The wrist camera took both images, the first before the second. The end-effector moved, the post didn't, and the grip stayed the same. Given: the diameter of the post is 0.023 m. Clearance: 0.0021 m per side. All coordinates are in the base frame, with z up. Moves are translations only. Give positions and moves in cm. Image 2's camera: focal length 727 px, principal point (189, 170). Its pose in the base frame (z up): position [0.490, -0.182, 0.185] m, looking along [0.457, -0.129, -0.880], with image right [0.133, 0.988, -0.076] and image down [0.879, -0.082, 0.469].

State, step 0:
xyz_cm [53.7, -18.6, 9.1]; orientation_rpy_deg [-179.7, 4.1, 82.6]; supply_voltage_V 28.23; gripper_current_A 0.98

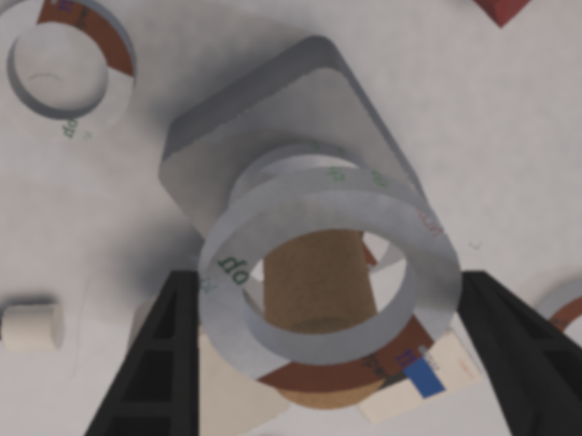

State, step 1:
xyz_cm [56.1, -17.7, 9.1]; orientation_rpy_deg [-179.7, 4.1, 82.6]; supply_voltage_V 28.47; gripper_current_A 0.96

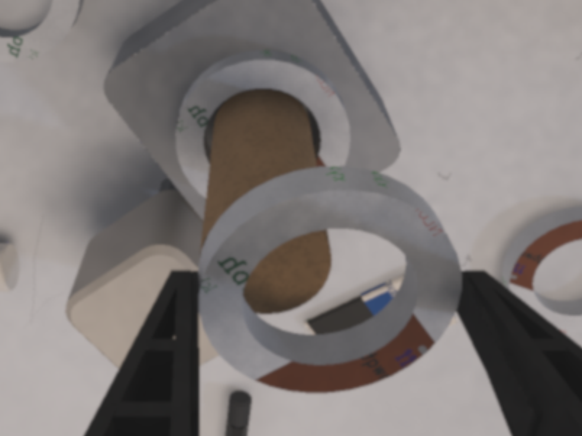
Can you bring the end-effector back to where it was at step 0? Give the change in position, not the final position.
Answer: [-2.4, -0.9, 0.0]
